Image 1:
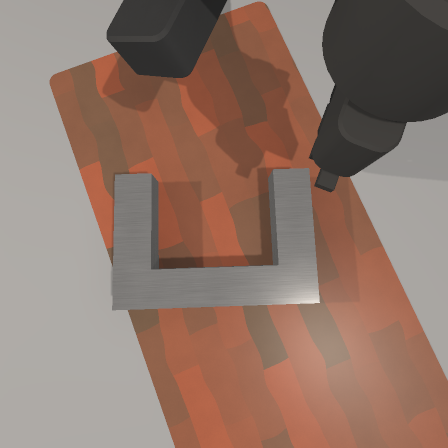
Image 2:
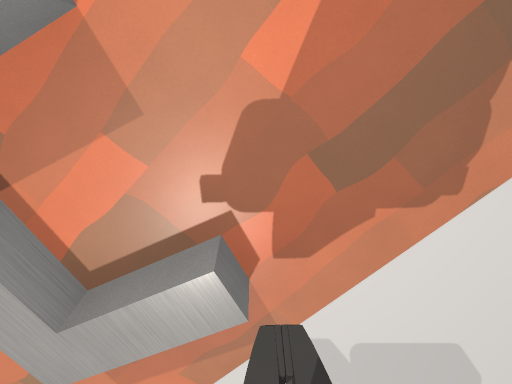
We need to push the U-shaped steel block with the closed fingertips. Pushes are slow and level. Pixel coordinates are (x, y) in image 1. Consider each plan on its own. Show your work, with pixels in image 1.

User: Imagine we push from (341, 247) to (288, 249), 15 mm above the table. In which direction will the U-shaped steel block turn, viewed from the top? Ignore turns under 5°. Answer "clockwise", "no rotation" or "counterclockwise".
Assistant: Center of mass: (215, 252)
Looking along the push, its line passes 1 mm right of the center of mass.
That leaves almost no lever to turn it.
Answer: no rotation

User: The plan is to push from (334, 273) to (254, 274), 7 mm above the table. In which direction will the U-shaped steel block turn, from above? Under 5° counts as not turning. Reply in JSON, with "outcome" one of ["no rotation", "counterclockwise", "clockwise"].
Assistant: Center of mass: (215, 252)
Looking along the push, its line passes 18 mm left of the center of mass.
Pushing on the left turns it clockwise.
Answer: {"outcome": "clockwise"}

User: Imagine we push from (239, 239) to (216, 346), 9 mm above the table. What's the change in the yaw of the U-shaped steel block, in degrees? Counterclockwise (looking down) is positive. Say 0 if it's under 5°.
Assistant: Center of mass: (215, 252)
Looking along the push, its line passes 17 mm left of the center of mass.
Pushing on the left turns it clockwise.
Answer: -31
